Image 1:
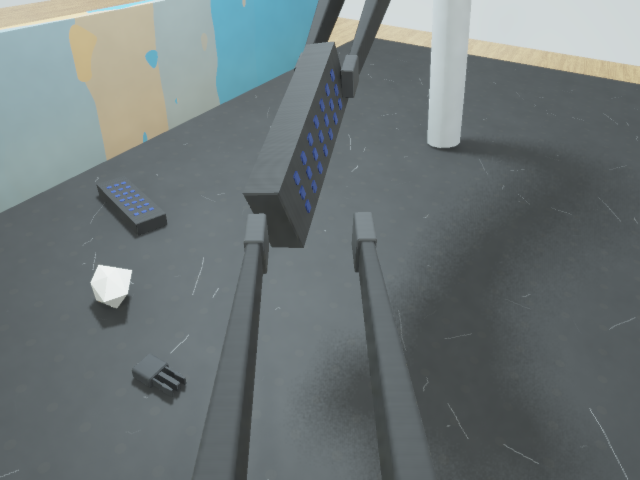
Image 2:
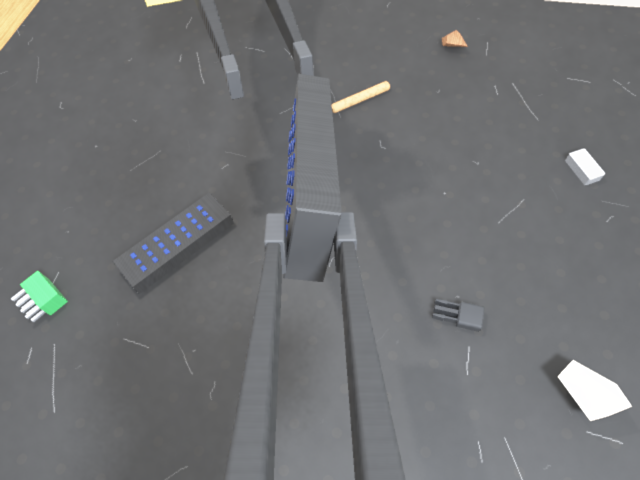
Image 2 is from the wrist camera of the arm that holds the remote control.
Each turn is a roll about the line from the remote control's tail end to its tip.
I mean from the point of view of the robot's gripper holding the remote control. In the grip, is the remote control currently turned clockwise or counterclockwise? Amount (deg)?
Clockwise, 10.0°
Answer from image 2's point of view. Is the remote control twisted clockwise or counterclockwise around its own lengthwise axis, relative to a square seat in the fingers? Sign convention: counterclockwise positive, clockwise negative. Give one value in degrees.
-10.0
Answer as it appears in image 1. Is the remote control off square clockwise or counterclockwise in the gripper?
Counterclockwise
